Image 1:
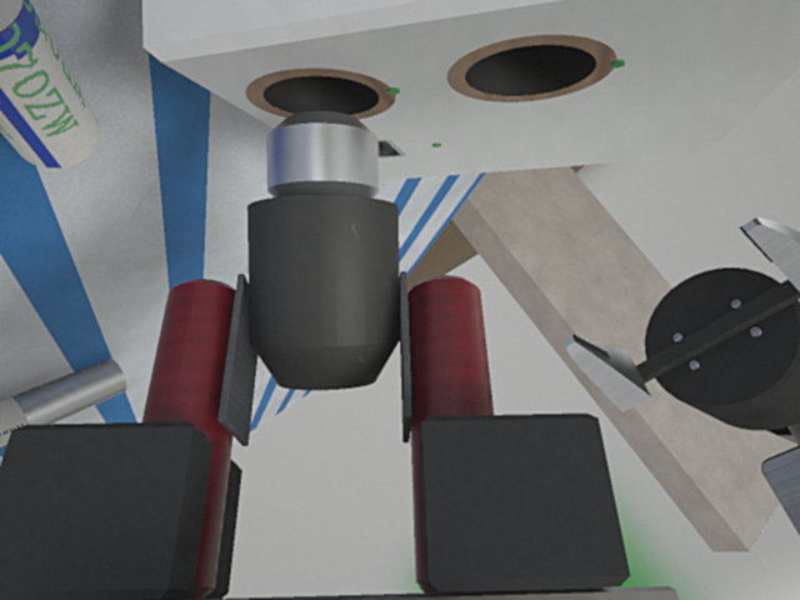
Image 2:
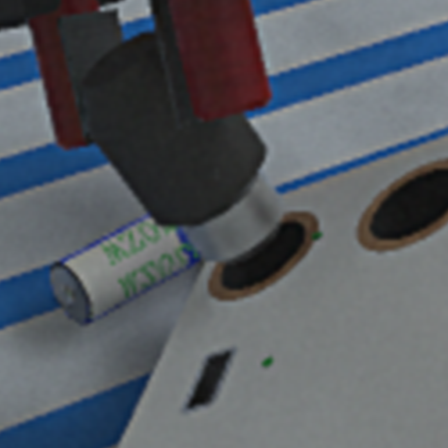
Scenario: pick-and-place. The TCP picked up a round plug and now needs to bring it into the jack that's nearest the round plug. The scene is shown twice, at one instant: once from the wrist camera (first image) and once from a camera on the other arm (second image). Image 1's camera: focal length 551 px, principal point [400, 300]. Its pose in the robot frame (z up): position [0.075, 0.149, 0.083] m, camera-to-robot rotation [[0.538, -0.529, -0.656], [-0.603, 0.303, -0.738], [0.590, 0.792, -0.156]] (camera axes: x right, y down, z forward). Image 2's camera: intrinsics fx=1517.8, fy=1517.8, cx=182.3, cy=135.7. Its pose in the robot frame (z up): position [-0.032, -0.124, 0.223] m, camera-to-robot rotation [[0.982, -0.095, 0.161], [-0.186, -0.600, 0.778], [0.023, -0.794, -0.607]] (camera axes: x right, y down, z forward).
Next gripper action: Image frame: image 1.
It's lined up and straight, so push it straight in.
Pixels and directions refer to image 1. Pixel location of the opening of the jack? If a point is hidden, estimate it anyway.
[322, 98]
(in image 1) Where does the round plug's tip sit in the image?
[322, 123]
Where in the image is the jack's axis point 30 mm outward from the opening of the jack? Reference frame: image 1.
[325, 279]
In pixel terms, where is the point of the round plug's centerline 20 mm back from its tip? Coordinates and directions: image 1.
[324, 244]
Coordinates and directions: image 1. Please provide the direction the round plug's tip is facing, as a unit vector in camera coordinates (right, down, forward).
[-0.02, -1.00, -0.01]
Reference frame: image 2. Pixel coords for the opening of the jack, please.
[262, 255]
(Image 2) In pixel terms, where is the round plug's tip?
[250, 239]
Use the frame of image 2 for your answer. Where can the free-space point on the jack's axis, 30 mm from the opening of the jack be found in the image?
[173, 132]
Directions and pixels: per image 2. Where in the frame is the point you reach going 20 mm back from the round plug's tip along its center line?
[191, 157]
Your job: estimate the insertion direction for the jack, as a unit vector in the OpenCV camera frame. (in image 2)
[0.55, 0.76, 0.35]
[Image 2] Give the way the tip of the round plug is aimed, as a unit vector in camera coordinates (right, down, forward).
[0.55, 0.76, 0.35]
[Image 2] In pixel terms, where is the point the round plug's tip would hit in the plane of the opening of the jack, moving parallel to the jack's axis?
[262, 255]
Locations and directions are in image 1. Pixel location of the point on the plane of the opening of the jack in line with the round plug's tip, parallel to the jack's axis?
[322, 98]
